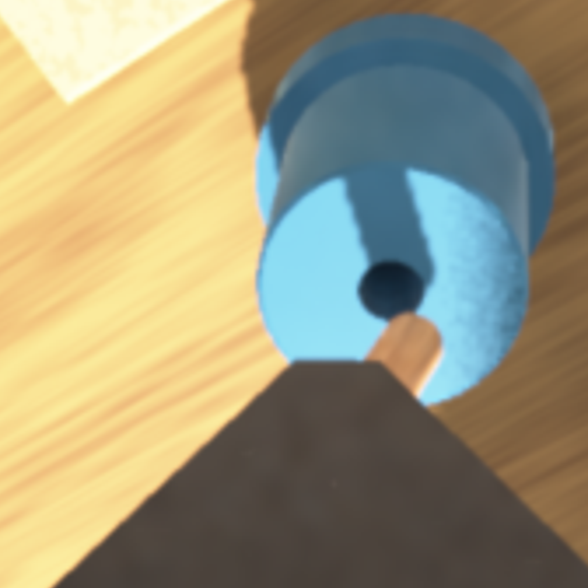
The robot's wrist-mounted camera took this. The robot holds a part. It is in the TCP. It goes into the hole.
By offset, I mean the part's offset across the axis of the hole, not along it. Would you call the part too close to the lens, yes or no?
No
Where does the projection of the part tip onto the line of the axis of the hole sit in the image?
[389, 308]
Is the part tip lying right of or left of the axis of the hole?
Right
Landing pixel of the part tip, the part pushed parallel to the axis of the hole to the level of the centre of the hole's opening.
[414, 326]
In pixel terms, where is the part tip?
[412, 343]
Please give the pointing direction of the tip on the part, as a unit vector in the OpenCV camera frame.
[0.26, -0.43, 0.87]
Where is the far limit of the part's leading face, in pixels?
[408, 372]
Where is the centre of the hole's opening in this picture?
[391, 291]
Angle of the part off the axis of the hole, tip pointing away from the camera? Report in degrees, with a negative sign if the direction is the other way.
+7
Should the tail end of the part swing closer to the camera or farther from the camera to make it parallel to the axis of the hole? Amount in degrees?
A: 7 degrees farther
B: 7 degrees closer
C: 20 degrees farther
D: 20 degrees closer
A
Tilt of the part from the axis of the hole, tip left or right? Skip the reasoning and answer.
Right
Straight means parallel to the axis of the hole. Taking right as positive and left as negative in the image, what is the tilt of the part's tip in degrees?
11°
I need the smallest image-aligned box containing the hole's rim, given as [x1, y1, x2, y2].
[357, 260, 424, 321]
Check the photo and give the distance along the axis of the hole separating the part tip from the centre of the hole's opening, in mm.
2.5 mm
